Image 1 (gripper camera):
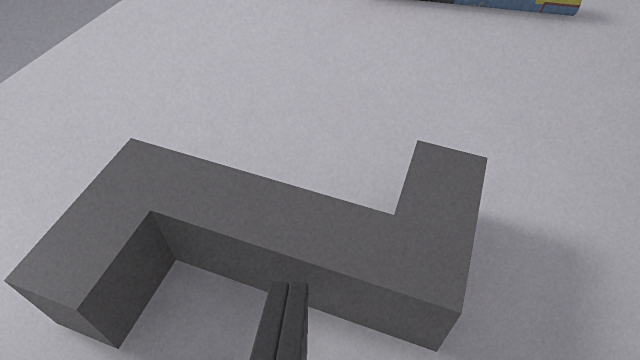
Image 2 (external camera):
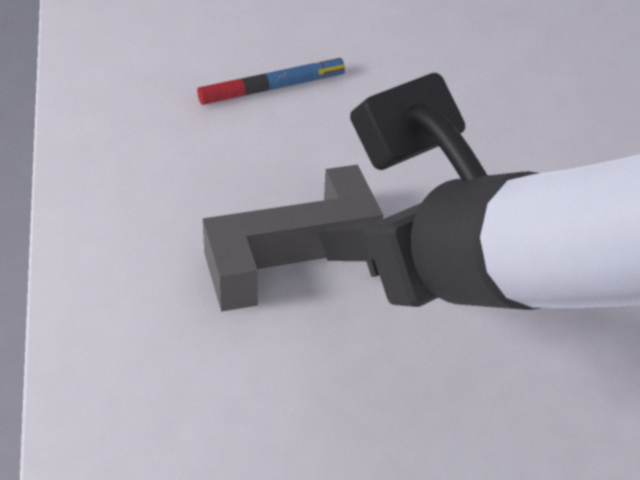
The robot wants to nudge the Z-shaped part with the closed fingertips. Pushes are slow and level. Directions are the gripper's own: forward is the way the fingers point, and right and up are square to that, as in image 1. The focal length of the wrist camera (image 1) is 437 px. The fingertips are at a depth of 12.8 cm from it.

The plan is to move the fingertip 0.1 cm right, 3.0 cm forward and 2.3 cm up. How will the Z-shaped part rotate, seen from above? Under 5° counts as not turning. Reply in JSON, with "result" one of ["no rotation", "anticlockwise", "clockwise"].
{"result": "anticlockwise"}
